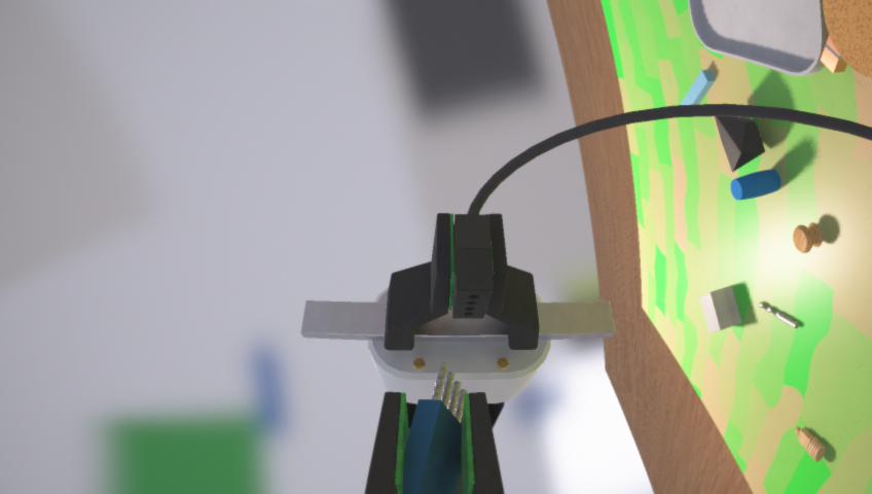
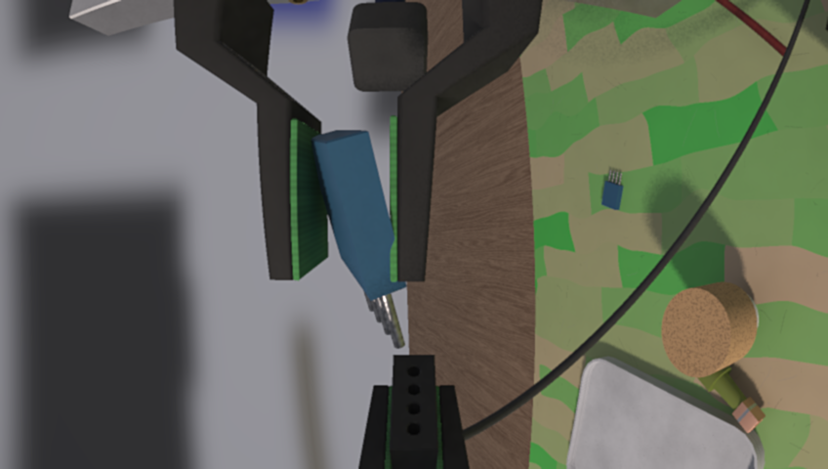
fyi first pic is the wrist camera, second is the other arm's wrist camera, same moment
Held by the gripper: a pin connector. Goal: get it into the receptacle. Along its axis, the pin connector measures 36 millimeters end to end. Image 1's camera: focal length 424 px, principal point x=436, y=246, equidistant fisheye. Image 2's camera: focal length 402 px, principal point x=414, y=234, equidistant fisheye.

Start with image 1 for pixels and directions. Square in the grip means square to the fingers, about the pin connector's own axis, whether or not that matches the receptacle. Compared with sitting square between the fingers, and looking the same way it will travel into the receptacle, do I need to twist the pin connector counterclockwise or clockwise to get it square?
clockwise

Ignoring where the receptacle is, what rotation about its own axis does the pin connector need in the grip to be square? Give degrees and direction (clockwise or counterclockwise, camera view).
23° clockwise

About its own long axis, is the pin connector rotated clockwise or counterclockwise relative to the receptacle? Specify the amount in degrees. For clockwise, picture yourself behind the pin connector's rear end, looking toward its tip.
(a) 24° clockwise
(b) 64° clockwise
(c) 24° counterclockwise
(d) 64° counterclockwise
c

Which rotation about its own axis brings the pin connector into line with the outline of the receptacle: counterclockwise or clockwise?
clockwise

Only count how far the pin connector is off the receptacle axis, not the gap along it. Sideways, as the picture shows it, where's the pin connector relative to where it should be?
Too far left

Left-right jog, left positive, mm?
-5 mm

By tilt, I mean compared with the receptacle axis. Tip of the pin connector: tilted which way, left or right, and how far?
11° to the right

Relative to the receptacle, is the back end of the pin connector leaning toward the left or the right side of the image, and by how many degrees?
Toward the left side, 11 degrees

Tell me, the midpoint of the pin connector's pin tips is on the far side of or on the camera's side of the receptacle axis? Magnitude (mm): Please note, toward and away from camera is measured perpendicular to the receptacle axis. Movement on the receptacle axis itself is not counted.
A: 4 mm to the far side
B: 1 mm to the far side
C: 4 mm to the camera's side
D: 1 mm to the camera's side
C

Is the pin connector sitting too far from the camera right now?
No

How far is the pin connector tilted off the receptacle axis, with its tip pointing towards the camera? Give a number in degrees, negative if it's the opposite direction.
-18

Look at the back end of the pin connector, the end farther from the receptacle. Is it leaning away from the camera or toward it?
Toward it

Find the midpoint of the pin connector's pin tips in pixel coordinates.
x=454, y=378

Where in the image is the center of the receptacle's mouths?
x=471, y=306

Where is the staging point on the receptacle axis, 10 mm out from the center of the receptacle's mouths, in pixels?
x=472, y=338

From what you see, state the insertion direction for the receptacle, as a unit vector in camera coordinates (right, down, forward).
[0.01, -0.89, 0.45]

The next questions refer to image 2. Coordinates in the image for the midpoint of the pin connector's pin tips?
x=385, y=325

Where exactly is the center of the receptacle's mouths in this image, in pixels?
x=414, y=398

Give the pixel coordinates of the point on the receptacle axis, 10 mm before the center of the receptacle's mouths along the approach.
x=414, y=375

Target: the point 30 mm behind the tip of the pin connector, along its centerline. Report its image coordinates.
x=342, y=171

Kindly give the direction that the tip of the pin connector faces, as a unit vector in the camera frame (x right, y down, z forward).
[0.21, 0.92, 0.34]

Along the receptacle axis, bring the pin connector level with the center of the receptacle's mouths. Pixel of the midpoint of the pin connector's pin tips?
x=390, y=385

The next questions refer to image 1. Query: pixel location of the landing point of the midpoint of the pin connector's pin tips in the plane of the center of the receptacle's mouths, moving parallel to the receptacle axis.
x=453, y=302
